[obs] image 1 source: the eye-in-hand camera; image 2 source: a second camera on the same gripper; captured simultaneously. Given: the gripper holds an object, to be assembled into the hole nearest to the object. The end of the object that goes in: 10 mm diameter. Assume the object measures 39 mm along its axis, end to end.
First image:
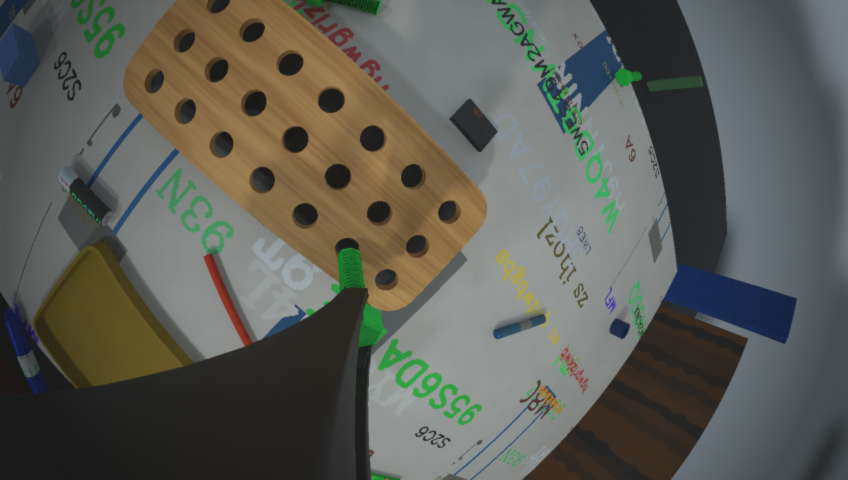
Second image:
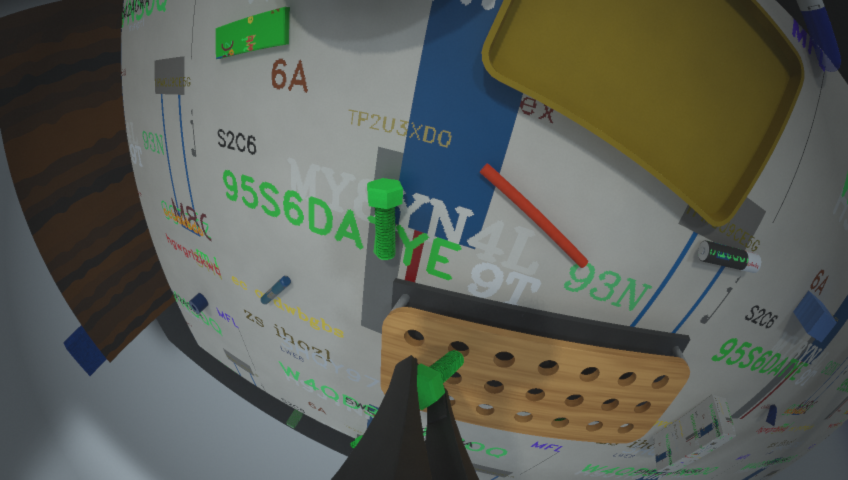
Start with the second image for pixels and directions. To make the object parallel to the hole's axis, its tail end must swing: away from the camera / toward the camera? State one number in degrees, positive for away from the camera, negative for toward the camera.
16.3
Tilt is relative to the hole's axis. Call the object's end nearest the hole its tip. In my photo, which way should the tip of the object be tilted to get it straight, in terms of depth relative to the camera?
Toward the camera
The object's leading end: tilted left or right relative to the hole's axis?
Right
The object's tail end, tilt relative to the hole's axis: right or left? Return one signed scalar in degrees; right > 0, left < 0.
-15.8
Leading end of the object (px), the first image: (349, 255)
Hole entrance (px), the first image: (347, 249)
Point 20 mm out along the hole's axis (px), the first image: (349, 268)
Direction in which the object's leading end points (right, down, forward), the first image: [-0.24, -0.66, 0.71]
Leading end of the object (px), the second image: (455, 359)
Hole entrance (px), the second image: (458, 349)
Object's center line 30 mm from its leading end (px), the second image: (426, 382)
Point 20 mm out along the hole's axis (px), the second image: (450, 376)
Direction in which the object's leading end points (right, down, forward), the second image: [0.48, 0.01, 0.88]
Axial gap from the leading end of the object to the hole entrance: 7.3 mm
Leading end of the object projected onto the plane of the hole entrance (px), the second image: (458, 349)
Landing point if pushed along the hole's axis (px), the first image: (348, 249)
